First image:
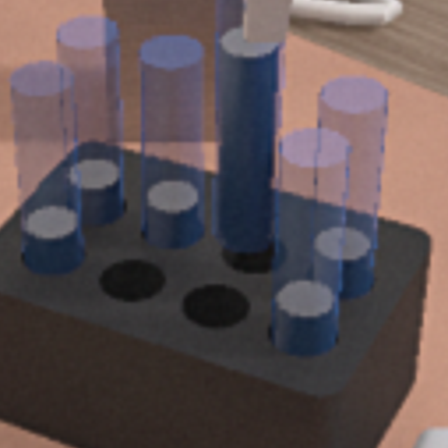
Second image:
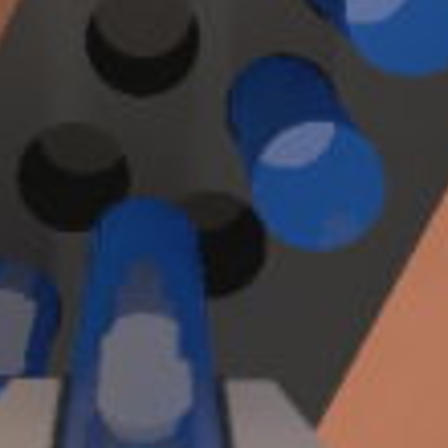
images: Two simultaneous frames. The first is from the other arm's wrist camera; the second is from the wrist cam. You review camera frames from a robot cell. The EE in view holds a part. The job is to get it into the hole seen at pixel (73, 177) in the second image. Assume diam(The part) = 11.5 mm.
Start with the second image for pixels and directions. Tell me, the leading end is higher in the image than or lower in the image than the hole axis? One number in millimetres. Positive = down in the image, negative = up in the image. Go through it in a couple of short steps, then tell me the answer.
Leading end at x=144, y=247, hole at x=73, y=177
Gap along the axis ≈ 10.2 mm
Pushed straight in, it lands at x=144, y=225
Its miss has a component of 47.4 px down in the image
Scale that way ≈ 8.69 px/mm
Offset = 47.4 / 8.69 = 5.5 mm
Final answer: +5.5

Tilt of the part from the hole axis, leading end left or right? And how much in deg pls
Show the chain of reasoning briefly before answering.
Leading end at x=144, y=247
50 mm back along its center line: x=142, y=406
If it were straight, that would be at x=142, y=406
The difference has a component of 0.0 px right
At about 12.94 px/mm, that's 0.0 / 12.94 = 0.0 mm
Its tail end leans asin(0.0 / 50) = 0° that way
Final answer: 0°
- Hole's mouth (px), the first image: x=215, y=306
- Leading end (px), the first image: x=244, y=235
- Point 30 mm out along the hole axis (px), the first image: x=217, y=174
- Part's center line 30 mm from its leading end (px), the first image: x=248, y=98
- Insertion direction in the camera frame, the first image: [0.10, 0.76, 0.64]
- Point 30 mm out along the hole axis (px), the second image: x=59, y=242
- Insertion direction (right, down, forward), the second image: [0.00, -0.19, 0.98]
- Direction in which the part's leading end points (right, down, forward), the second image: [0.00, -0.19, 0.98]
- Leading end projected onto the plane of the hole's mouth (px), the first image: x=243, y=278
